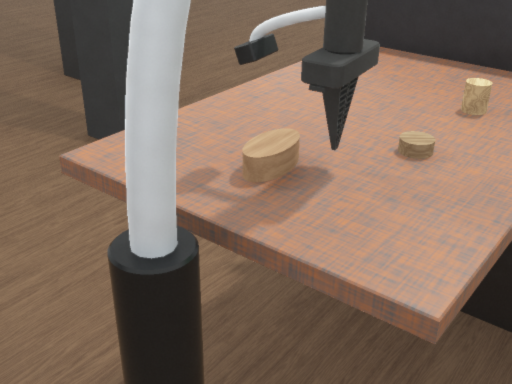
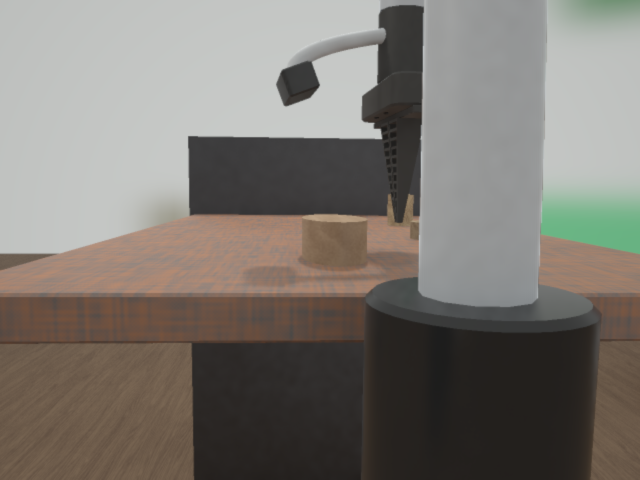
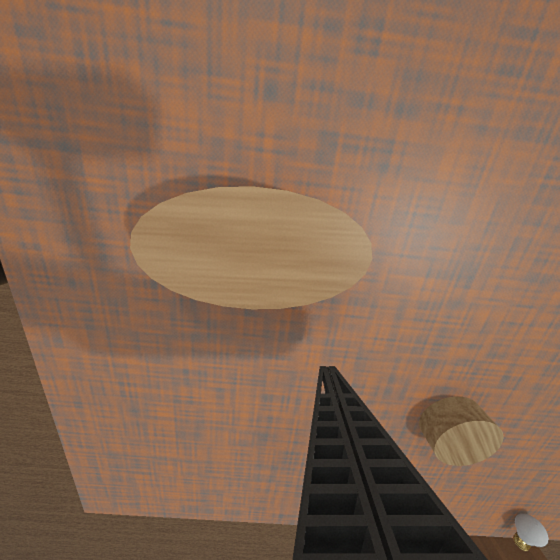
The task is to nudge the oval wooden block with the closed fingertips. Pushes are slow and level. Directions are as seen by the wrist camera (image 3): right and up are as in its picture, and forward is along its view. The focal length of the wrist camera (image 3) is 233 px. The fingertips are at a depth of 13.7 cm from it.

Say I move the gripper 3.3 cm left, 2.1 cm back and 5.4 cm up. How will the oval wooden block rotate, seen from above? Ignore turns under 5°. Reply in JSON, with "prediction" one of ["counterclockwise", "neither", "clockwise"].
{"prediction": "neither"}

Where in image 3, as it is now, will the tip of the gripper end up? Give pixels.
(268, 278)

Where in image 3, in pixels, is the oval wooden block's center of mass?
(256, 245)

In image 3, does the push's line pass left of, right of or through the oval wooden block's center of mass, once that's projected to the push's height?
Through it

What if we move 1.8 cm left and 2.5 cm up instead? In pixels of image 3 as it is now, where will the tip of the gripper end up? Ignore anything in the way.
(296, 327)

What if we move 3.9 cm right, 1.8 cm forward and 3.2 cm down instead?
(380, 407)

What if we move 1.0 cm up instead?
(326, 352)

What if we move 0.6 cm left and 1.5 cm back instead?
(321, 380)

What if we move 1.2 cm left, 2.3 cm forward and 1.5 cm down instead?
(302, 379)
